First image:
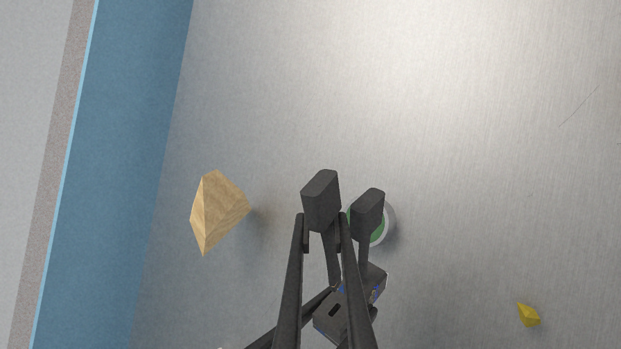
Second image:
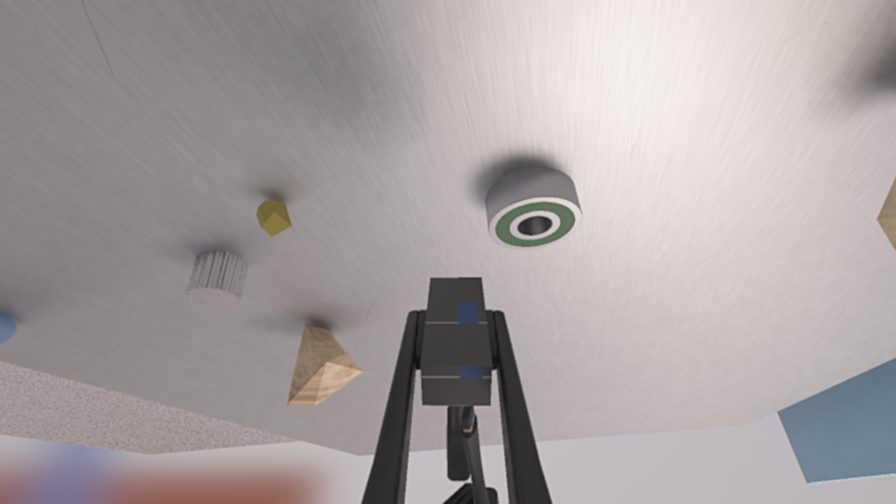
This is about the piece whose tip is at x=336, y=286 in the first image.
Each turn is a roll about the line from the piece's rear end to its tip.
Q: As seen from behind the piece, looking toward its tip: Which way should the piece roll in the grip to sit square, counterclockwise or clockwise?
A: counterclockwise

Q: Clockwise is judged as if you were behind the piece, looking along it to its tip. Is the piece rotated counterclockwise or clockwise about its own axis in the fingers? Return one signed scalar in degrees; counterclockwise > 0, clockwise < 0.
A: -29
